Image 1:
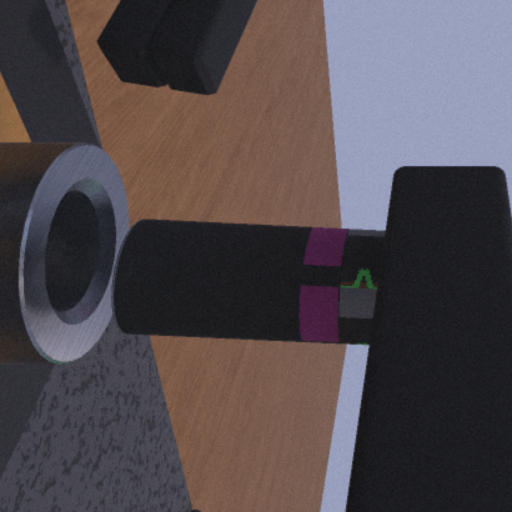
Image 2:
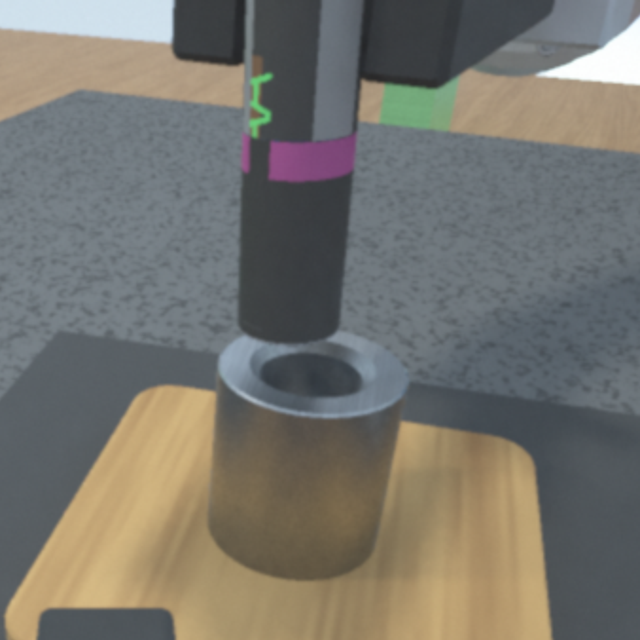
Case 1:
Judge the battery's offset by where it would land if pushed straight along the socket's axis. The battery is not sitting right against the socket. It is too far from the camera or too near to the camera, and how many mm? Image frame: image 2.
Too far from the camera, by 1.3 mm.
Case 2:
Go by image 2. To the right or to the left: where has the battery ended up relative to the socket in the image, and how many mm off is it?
To the left, 5.2 mm
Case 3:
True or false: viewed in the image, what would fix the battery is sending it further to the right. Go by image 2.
True
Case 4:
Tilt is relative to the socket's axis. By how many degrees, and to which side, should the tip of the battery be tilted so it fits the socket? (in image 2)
3° to the left
